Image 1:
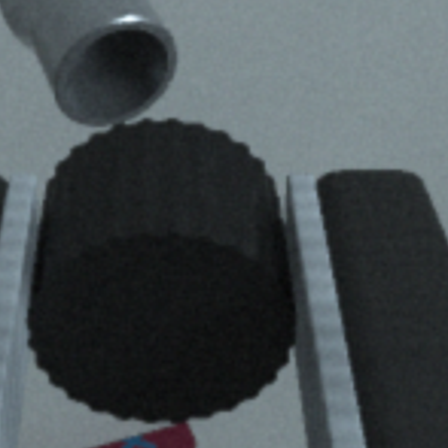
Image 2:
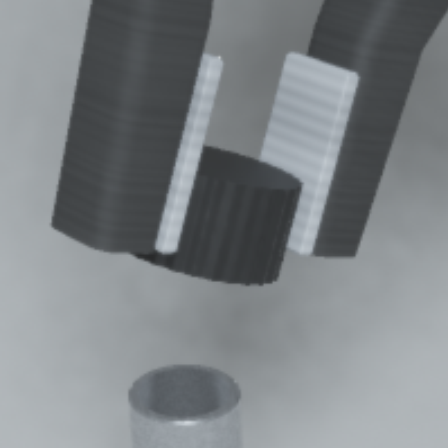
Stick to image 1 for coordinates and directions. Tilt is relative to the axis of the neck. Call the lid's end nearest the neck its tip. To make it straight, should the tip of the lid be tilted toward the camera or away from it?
The tip should be tilted 8° toward the camera.
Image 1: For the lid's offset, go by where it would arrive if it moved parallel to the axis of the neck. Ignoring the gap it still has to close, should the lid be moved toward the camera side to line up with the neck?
No
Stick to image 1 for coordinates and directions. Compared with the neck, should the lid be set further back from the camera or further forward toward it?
Further back
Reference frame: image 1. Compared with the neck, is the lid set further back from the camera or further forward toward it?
Further forward
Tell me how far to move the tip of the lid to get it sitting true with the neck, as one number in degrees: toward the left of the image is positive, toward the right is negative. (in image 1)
20°
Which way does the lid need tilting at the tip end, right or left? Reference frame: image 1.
Left
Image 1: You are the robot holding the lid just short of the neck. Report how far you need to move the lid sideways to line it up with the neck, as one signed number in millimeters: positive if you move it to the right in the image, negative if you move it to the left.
+2.2 mm
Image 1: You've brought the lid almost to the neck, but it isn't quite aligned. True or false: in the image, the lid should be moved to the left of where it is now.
False
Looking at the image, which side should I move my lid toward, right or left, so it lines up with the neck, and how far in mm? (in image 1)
Right, 2.2 mm
